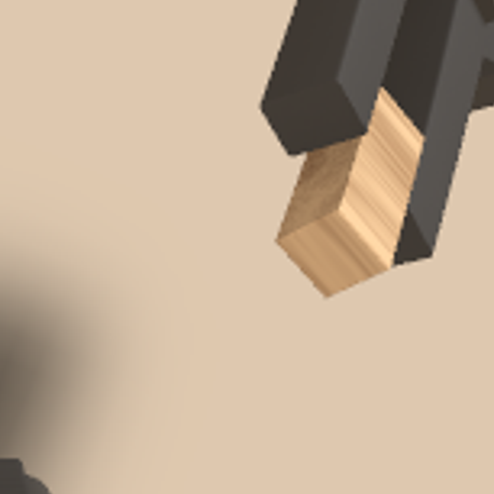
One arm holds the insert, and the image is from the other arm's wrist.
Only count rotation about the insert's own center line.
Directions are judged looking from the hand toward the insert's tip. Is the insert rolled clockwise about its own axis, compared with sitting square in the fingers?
yes
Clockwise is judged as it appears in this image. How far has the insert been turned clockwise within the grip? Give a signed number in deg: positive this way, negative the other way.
-12
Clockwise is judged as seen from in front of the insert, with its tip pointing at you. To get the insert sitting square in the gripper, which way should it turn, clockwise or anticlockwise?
clockwise
